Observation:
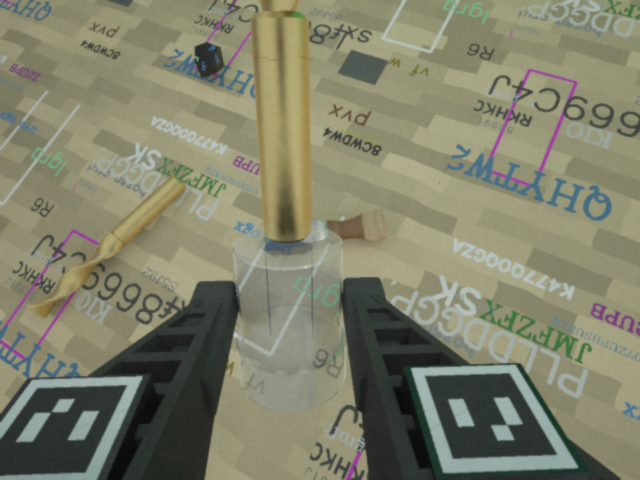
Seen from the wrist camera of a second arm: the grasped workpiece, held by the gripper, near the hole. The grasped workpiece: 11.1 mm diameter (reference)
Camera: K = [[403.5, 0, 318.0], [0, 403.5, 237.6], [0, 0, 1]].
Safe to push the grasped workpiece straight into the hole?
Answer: Yes. It's lined up and straight, so slide it straight in.
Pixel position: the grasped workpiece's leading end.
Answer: [288, 235]
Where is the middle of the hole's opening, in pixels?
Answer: [288, 242]
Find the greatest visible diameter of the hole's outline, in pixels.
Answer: 48 px
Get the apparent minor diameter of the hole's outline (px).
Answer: 20 px
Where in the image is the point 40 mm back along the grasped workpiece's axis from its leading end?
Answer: [280, 45]
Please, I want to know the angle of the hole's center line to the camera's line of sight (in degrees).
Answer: 65 deg
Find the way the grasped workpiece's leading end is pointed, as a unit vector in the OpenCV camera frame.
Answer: [0.00, 0.91, 0.41]
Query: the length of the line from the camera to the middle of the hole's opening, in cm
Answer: 9.5 cm
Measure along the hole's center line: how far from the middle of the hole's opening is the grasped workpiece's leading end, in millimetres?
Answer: 1.8 mm
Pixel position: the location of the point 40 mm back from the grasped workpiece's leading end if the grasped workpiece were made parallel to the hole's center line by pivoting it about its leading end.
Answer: [280, 45]
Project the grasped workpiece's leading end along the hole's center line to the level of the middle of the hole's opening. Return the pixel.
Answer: [288, 242]
